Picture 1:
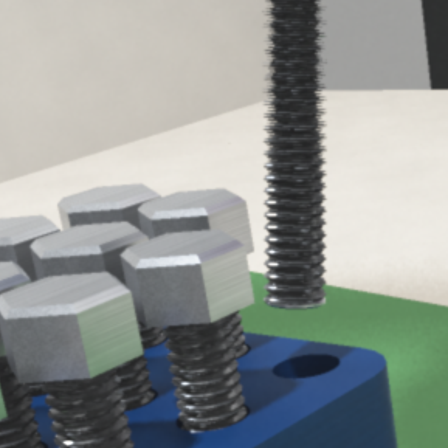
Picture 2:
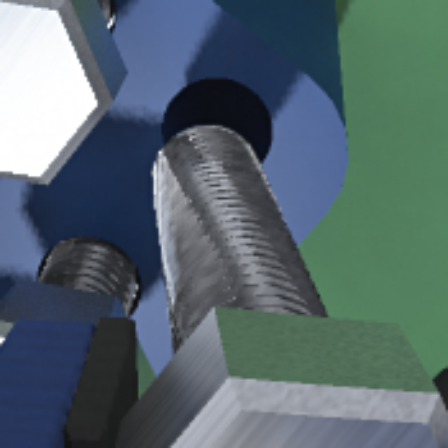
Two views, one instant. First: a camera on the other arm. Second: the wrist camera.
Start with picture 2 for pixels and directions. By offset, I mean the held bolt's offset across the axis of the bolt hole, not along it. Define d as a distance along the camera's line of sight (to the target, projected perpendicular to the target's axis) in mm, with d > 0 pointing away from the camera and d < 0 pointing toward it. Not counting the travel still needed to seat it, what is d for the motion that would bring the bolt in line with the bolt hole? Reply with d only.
-0.8

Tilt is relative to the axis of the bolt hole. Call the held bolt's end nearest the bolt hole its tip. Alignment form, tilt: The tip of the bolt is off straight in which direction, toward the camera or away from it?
The tip is off straight by 7° away from the camera.

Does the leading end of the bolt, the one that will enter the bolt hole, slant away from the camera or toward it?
away

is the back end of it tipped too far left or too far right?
right

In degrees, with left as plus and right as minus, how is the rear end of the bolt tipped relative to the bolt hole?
-7°

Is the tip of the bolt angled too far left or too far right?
Too far left
